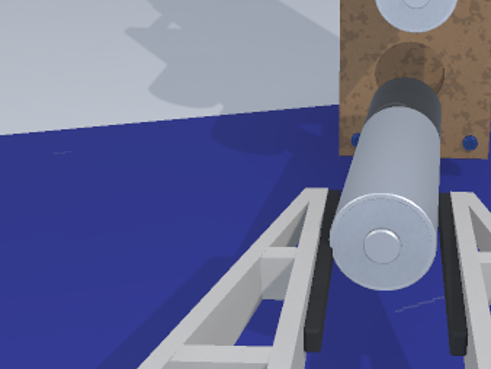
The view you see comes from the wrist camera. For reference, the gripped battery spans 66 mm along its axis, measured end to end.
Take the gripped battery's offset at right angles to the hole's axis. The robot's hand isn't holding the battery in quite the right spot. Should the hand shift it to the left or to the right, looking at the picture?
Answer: It should shift it to the right.
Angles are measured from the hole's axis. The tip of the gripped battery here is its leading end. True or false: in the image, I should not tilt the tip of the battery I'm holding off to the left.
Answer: False
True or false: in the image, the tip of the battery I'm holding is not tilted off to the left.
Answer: True
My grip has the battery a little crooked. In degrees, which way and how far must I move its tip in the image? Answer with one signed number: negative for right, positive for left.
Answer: 4°
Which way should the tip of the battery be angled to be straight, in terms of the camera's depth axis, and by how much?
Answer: Toward the camera, 5°
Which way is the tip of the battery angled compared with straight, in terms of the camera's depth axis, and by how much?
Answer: Away from the camera, 5°
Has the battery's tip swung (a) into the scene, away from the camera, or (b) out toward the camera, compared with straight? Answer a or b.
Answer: a
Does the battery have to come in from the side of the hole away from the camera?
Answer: Yes
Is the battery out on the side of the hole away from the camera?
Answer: Yes
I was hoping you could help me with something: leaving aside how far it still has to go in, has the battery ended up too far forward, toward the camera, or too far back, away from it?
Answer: back
